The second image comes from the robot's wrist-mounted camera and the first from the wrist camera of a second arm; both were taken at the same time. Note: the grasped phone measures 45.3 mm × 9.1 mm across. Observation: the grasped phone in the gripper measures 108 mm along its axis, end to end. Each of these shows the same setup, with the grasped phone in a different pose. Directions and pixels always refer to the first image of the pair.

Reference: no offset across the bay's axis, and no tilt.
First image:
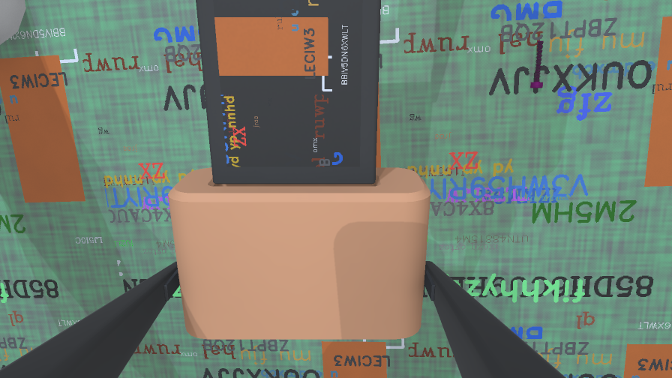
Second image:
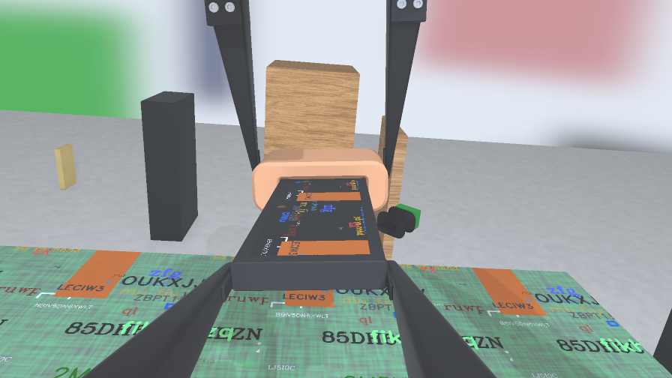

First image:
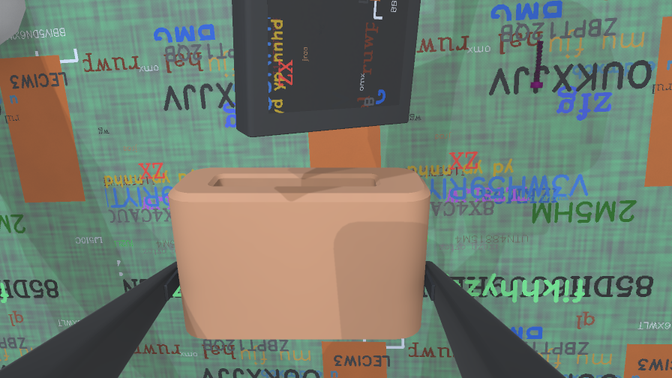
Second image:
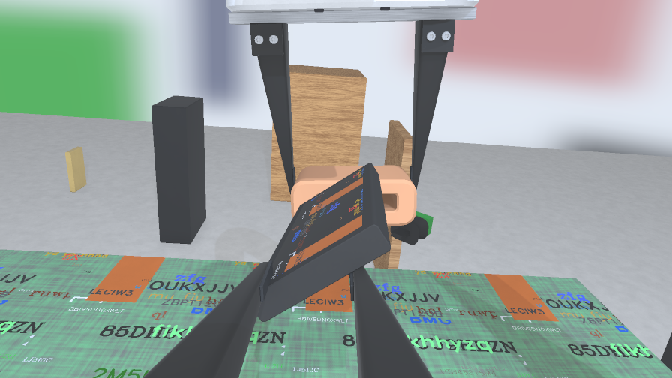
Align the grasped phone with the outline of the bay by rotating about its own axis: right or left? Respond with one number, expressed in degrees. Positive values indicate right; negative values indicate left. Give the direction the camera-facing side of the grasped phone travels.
-32

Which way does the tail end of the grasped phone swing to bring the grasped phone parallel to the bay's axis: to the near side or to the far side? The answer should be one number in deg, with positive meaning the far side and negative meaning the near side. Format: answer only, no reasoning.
1
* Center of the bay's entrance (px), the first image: (295, 179)
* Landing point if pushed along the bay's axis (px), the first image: (329, 193)
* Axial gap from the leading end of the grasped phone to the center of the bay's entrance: 17.8 mm
